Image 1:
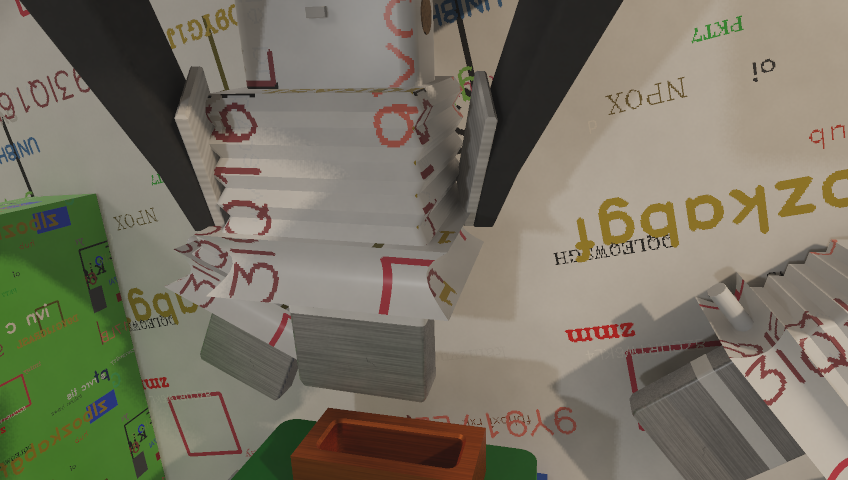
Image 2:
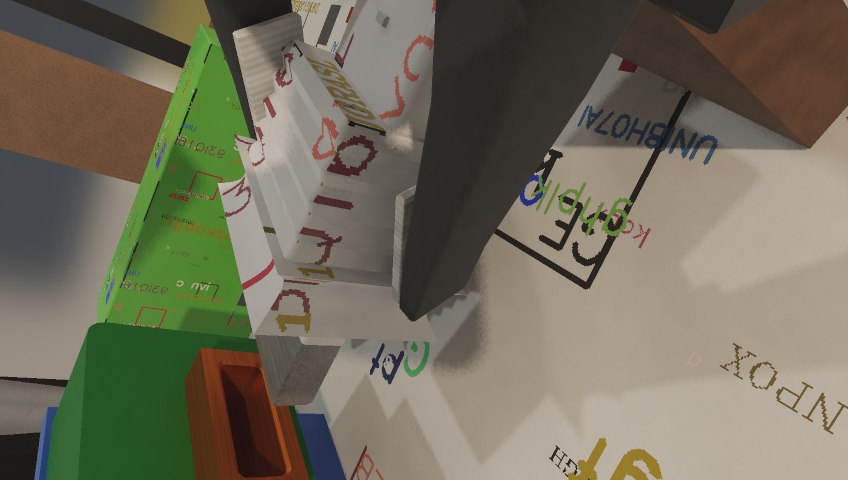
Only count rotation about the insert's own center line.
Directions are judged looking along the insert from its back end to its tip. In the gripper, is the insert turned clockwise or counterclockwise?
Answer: clockwise

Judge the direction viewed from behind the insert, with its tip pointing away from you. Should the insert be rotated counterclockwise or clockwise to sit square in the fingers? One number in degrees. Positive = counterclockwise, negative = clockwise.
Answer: 20.9

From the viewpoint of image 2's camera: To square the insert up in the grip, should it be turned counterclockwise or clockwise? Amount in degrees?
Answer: 20.9 degrees counterclockwise

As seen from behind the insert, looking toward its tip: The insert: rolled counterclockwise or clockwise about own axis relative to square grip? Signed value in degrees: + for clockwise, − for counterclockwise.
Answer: 20.9
